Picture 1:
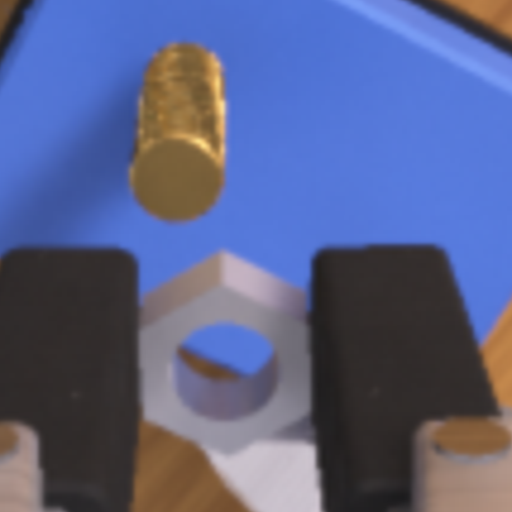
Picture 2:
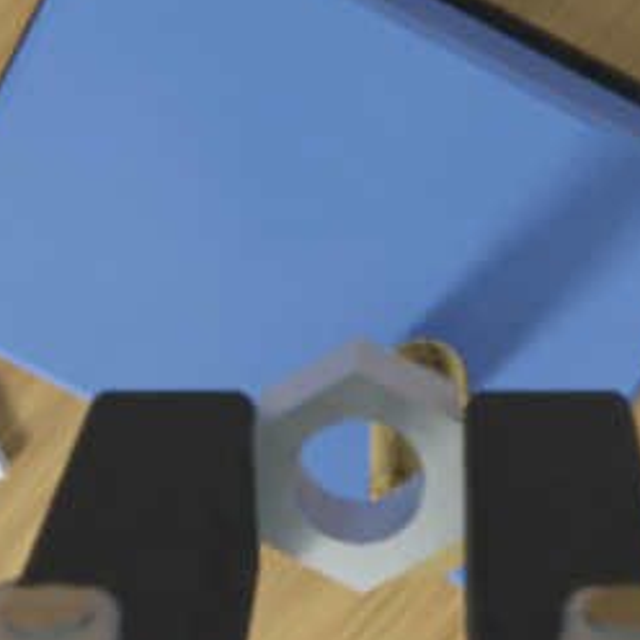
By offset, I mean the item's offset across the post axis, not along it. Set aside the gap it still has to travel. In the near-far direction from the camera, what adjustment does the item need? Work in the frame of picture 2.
Move it farther from the camera.
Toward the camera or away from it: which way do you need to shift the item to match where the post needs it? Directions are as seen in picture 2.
Away
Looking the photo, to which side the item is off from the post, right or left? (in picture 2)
Left
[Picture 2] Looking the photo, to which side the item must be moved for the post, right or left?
Right
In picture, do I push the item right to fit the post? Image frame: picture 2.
Yes
